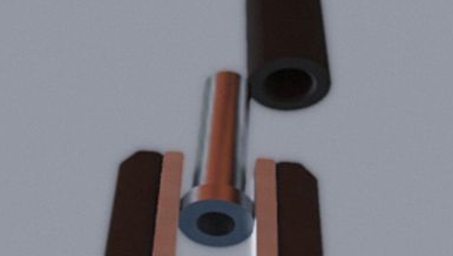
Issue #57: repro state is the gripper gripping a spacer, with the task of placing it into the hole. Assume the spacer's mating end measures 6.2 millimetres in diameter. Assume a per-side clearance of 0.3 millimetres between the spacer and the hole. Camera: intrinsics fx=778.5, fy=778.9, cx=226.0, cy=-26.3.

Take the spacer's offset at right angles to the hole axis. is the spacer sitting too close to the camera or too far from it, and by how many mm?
too close to the camera, 5 mm
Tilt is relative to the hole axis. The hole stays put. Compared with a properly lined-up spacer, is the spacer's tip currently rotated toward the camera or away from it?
The tip is rotated 7° away from the camera.
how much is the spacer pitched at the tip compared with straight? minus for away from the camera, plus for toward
-7°
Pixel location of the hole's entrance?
(289, 85)
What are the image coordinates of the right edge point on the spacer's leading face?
(251, 88)
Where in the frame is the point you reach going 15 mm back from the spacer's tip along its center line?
(219, 180)
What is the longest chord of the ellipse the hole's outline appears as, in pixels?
49
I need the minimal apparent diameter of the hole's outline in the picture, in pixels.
31
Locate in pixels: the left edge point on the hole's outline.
(264, 86)
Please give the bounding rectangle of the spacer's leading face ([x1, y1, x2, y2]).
[203, 70, 251, 105]
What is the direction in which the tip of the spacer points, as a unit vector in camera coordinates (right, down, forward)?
[0.06, -0.58, 0.81]
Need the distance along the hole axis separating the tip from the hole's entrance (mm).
4
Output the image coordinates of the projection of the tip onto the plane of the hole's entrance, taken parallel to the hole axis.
(227, 62)
